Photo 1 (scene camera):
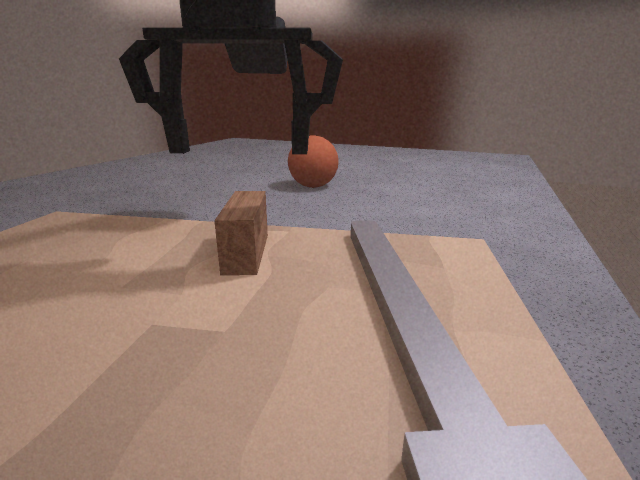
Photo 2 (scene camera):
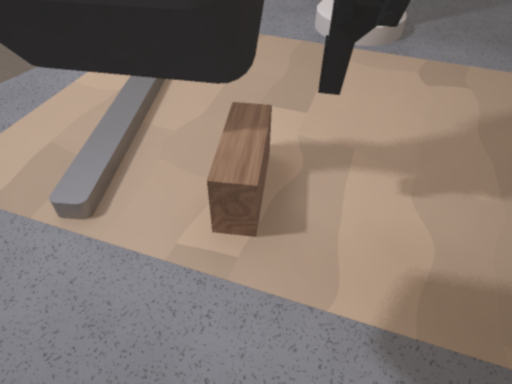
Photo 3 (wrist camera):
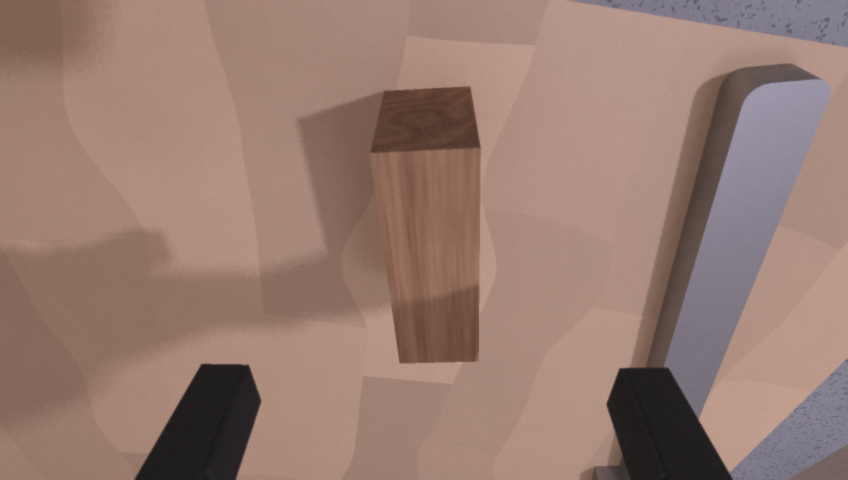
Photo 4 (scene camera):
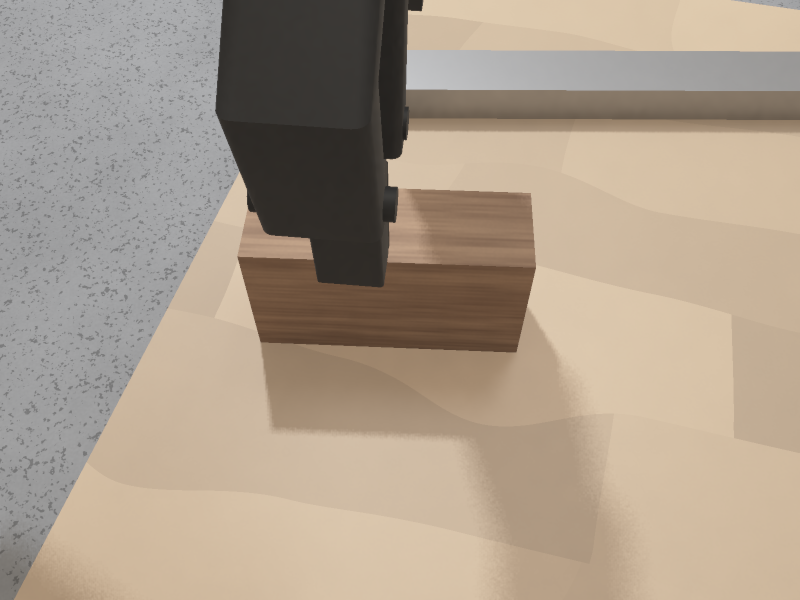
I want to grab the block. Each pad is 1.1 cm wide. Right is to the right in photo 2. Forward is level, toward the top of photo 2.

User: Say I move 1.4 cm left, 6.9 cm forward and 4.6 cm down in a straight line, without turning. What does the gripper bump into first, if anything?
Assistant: Nothing
